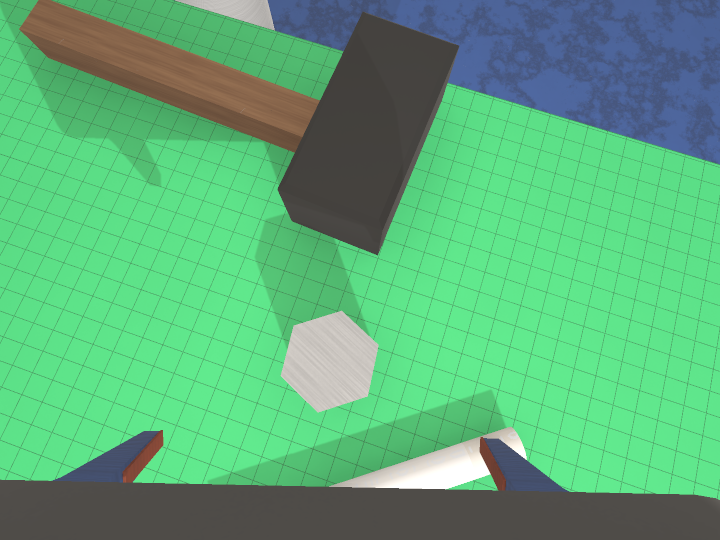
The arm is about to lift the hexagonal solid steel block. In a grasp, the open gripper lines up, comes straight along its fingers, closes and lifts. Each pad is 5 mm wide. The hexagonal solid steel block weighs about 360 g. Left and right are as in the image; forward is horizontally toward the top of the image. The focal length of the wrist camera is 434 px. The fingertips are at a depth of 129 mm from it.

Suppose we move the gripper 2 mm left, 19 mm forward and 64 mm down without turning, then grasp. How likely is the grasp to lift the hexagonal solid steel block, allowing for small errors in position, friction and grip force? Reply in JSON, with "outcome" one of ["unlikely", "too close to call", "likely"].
{"outcome": "likely"}

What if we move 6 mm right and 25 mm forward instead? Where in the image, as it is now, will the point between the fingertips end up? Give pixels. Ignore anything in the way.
[342, 356]

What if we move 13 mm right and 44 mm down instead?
[363, 421]

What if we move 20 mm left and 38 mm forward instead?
[258, 313]
